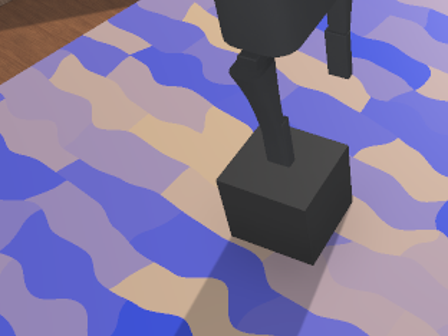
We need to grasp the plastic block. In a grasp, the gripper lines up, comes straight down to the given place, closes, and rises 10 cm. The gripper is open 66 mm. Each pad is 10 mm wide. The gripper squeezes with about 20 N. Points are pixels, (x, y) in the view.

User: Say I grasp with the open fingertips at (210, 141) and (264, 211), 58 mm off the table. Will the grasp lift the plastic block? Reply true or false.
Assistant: false
